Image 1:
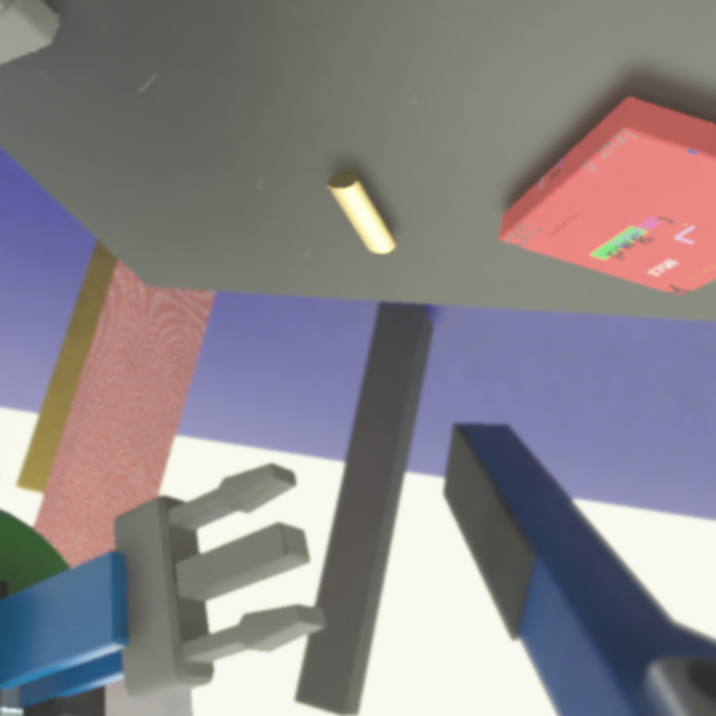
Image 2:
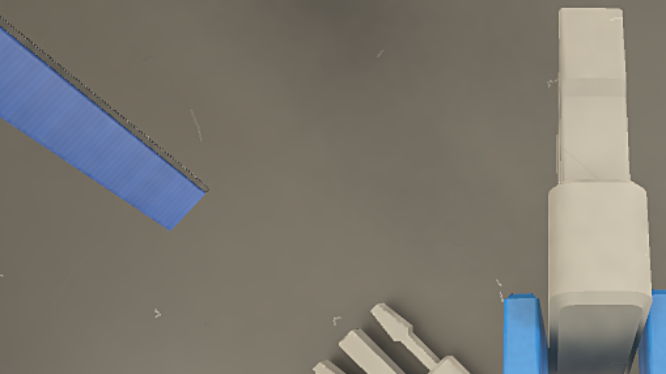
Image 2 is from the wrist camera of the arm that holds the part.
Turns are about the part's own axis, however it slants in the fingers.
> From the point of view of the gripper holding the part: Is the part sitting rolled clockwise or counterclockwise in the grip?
Clockwise
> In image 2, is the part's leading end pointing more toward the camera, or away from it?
Away
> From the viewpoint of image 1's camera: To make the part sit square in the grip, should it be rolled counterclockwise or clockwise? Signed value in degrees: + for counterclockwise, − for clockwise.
-4
